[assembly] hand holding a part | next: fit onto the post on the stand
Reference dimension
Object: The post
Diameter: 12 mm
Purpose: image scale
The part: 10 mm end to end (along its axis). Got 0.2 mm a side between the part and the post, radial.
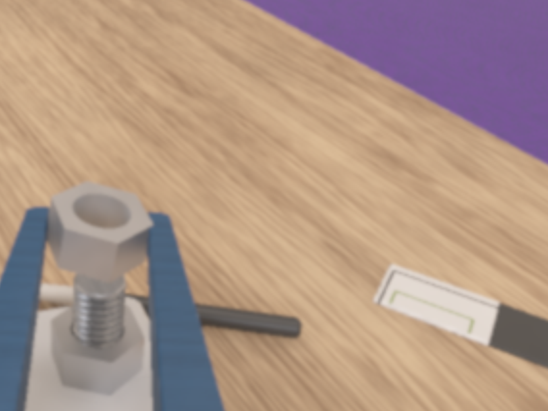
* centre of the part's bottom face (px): [93, 249]
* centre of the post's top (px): [100, 278]
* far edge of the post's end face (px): [100, 262]
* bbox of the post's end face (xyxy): [74, 262, 125, 295]
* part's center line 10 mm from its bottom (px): [101, 211]
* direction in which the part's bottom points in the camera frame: [-0.16, 0.88, 0.44]
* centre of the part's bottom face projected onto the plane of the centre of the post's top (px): [92, 285]
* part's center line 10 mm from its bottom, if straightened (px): [95, 210]
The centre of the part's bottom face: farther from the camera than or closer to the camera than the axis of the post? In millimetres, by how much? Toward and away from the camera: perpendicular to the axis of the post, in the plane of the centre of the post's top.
2.6 mm closer
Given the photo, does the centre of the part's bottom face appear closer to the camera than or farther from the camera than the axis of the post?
closer
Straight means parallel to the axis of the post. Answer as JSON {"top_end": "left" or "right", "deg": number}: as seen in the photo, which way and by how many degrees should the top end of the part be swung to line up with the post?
{"top_end": "left", "deg": 7}
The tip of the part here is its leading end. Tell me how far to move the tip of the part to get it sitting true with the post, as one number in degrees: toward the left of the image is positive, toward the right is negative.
-7°
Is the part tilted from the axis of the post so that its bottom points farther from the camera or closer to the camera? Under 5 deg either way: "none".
none
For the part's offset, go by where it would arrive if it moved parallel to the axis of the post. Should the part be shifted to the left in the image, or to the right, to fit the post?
It should be shifted to the right.
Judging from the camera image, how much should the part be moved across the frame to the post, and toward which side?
1.6 mm toward the right
